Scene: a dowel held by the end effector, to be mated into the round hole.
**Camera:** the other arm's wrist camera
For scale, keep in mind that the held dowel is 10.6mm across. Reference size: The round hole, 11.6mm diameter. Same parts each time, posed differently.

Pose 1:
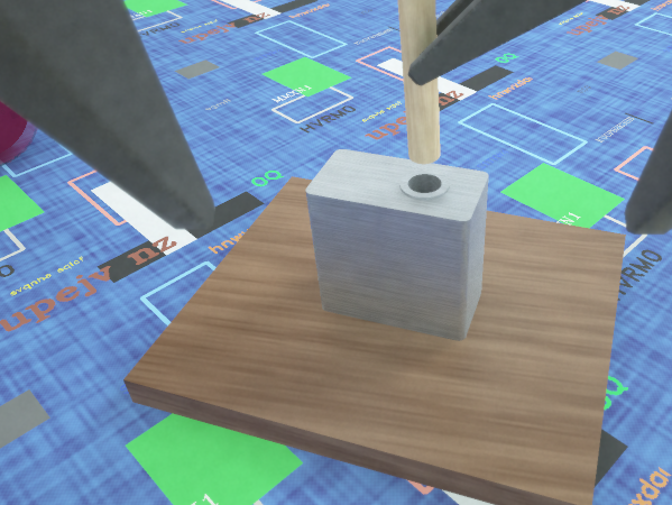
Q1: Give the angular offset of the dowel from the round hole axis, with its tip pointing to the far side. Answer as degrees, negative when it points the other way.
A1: 5
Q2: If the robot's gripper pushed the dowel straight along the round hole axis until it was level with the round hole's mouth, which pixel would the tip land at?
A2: (424, 183)
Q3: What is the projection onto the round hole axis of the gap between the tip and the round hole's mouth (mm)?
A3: 11.6 mm

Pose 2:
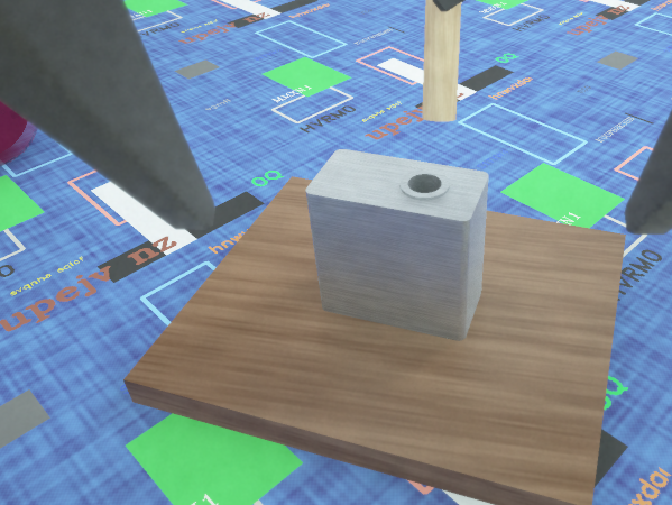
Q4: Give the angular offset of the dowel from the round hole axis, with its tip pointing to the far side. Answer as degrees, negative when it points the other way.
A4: -19
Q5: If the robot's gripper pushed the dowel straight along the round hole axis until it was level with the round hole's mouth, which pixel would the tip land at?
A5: (438, 192)
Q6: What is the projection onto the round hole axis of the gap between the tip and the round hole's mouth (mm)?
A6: 28.0 mm

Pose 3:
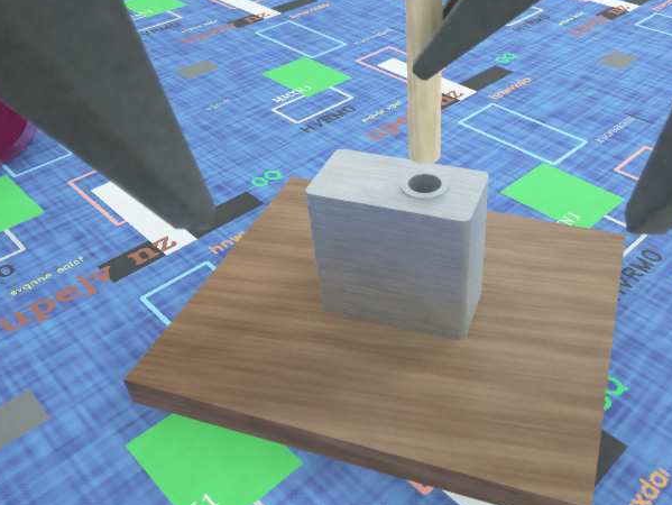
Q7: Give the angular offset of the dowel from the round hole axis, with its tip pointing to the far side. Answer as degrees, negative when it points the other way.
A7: 0
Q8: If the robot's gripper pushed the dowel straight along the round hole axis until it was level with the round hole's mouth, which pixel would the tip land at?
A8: (424, 183)
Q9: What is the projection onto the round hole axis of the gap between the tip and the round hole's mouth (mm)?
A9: 11.3 mm

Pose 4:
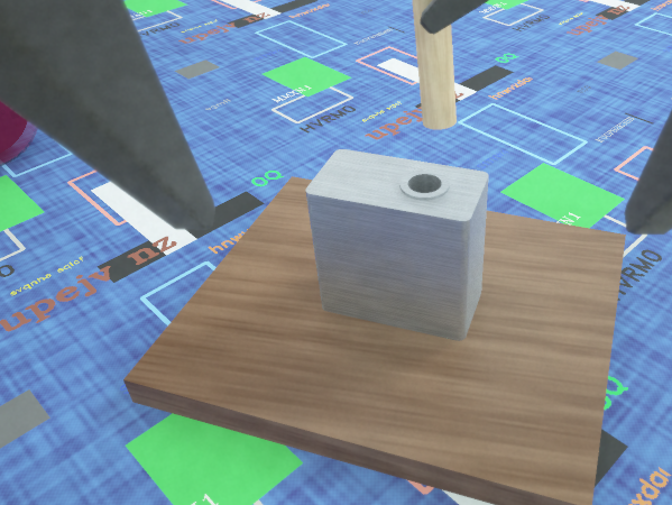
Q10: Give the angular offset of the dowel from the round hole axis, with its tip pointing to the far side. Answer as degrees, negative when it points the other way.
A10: -4
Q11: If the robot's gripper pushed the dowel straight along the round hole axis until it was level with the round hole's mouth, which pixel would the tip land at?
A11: (439, 193)
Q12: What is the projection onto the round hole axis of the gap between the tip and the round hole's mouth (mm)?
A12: 27.1 mm

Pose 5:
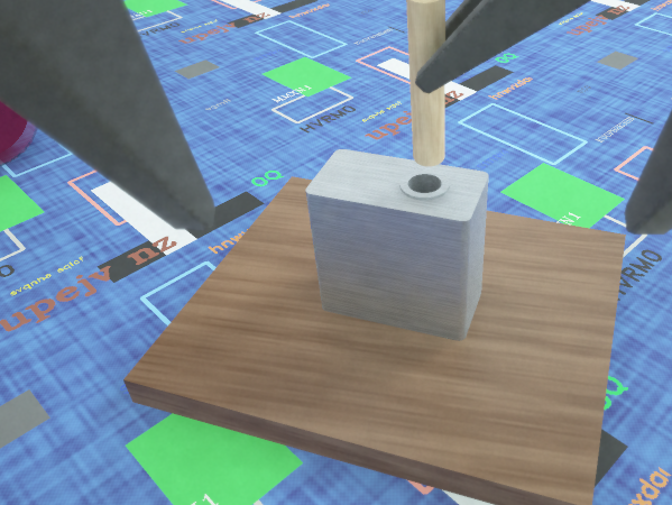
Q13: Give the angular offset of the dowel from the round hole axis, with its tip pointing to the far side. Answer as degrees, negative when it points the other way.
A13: 10
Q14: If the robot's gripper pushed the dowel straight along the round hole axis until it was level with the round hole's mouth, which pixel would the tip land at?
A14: (429, 183)
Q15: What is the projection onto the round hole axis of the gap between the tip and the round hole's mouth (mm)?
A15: 11.0 mm

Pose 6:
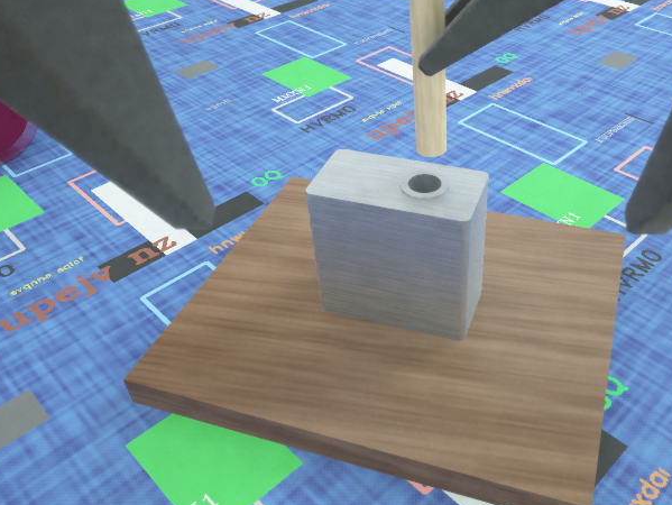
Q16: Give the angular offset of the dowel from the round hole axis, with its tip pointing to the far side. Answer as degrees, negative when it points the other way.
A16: -2
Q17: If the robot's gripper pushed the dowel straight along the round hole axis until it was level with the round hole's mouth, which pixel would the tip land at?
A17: (431, 169)
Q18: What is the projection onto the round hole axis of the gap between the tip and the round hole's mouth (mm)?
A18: 8.2 mm

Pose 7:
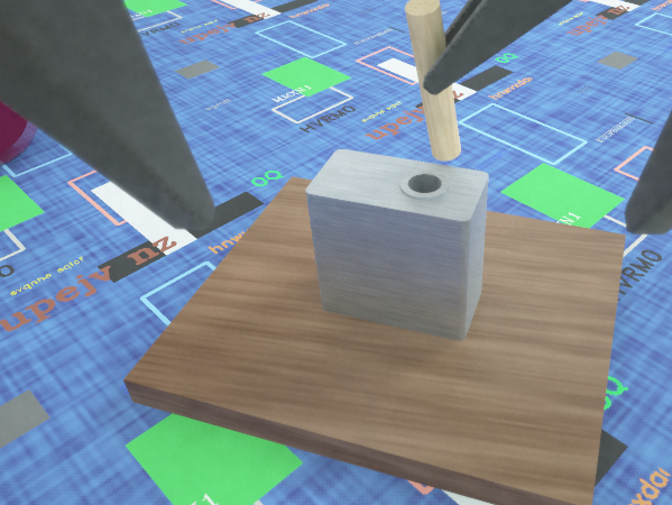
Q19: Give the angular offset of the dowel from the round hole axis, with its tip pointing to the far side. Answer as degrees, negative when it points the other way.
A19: 11
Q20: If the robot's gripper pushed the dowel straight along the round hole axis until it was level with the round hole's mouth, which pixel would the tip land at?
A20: (446, 156)
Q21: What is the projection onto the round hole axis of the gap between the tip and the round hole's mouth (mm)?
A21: 2.5 mm

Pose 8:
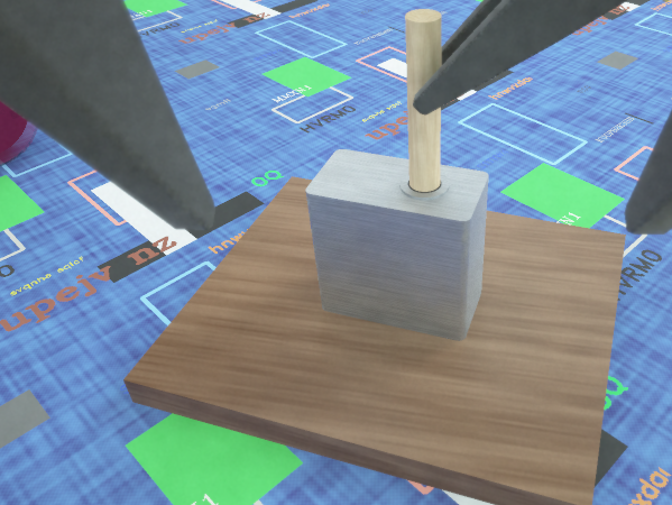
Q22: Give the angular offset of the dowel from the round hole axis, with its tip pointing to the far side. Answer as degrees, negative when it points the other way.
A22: 0
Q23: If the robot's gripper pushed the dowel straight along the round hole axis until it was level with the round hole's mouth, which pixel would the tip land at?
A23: (424, 183)
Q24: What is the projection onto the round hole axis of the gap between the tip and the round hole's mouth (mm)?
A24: 0.1 mm
